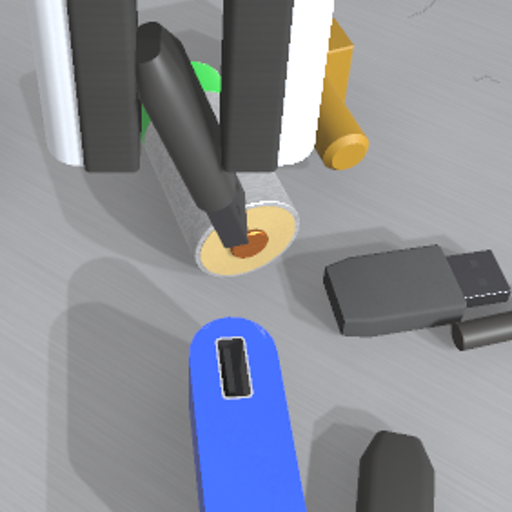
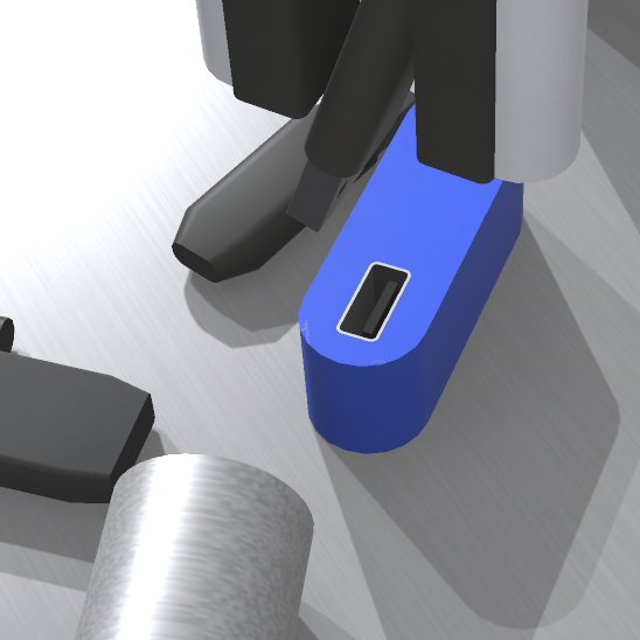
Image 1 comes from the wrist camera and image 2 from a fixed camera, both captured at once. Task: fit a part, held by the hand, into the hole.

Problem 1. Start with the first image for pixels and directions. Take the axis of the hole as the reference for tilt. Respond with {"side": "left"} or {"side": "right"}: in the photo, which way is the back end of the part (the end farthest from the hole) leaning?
{"side": "left"}
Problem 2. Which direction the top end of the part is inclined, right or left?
It is inclined to the left.
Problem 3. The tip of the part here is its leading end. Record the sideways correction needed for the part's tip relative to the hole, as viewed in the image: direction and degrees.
Left, 19°
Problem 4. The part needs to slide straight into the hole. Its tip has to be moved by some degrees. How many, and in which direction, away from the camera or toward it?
3 degrees, toward the camera.
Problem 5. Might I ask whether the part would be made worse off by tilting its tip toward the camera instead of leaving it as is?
No
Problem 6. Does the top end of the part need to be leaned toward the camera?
No
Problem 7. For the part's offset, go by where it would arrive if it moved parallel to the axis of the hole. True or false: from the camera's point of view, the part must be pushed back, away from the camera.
False
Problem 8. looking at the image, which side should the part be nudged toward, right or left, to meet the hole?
right
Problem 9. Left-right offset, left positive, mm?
1 mm
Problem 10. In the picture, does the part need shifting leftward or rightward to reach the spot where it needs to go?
It needs shifting rightward.
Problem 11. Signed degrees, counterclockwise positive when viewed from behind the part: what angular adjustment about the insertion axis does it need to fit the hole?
+5
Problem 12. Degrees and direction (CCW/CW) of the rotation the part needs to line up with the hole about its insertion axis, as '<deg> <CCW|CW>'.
5 CCW
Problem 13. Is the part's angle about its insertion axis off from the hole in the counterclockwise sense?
No.
